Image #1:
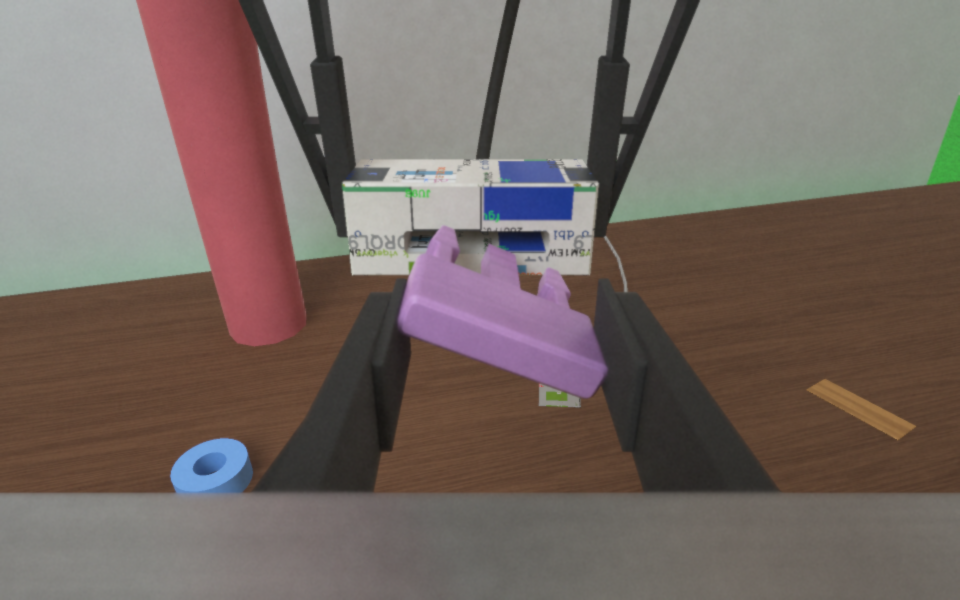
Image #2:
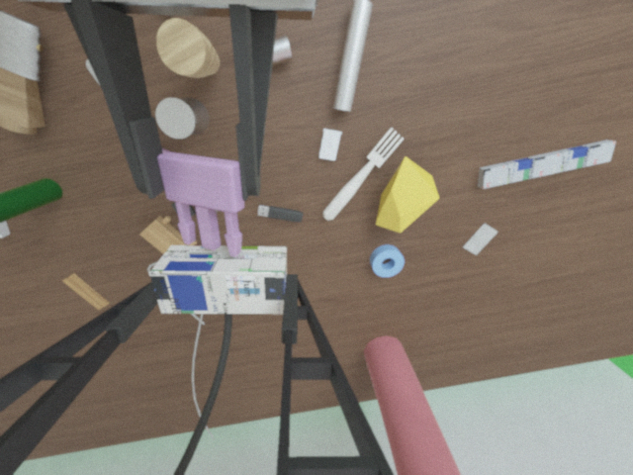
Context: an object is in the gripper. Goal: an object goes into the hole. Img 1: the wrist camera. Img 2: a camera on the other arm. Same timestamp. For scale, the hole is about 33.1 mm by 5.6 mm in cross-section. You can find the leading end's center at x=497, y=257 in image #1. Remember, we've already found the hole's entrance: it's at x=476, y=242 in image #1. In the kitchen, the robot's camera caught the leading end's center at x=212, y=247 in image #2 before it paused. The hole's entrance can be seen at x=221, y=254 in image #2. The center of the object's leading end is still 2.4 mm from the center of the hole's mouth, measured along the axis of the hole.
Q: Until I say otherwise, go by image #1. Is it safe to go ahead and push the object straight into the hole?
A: Not yet. Roll the object 23.1° anticlockwise, as seen from its back end. Move the object 5 mm to the left and 3 mm nearer to the camera. Then push it straight in.

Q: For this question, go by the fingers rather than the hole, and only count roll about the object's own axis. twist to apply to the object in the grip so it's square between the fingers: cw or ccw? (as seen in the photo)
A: ccw

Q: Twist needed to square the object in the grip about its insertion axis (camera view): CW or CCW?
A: CCW
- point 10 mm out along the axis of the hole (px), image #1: x=476, y=259
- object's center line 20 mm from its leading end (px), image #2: x=205, y=207
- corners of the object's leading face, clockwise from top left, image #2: x=183, y=243, x=190, y=238, x=241, y=251, x=235, y=257
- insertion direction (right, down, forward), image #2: [-0.03, 0.87, 0.49]
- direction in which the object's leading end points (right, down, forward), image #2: [-0.03, 0.87, 0.49]
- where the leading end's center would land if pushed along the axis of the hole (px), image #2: x=212, y=251
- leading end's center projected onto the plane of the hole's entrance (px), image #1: x=497, y=253
